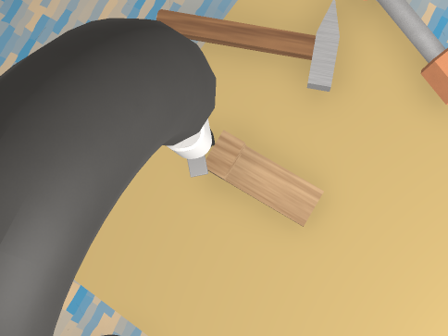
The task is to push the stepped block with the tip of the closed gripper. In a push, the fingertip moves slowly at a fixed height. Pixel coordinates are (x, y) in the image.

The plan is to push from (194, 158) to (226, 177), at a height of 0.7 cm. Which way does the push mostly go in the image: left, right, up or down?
right

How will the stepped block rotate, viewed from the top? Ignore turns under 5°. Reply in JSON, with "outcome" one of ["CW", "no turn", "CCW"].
{"outcome": "CCW"}
